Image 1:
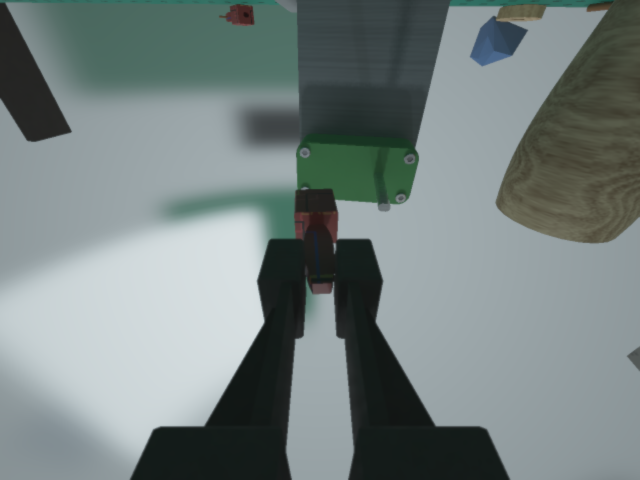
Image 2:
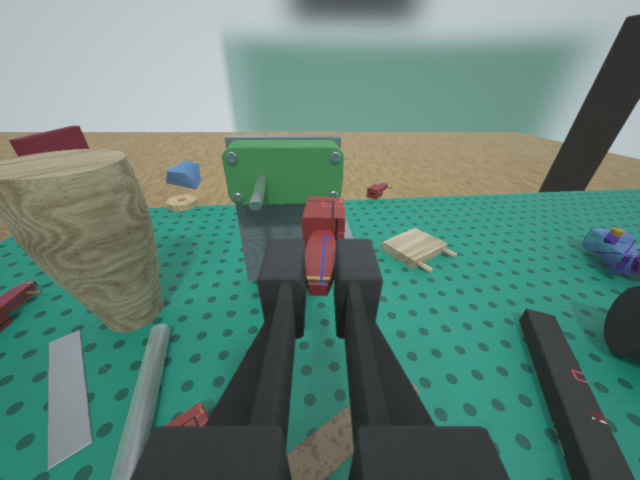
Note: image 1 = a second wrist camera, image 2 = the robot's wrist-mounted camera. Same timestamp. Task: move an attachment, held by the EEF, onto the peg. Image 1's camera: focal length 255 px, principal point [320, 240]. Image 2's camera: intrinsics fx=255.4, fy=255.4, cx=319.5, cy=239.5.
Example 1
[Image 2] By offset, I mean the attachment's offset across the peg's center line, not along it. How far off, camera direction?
1.6 mm too far from the camera.
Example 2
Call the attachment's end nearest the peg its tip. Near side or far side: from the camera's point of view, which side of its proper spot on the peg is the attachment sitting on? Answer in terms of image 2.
Far side
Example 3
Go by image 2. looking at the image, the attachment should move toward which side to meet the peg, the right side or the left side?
the left side
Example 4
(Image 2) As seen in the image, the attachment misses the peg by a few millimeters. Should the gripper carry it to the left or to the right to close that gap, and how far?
To the left, 31.6 mm
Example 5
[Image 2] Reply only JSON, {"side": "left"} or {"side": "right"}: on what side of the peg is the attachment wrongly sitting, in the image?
{"side": "right"}
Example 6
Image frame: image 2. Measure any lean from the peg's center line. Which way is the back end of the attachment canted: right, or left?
It's canted left.
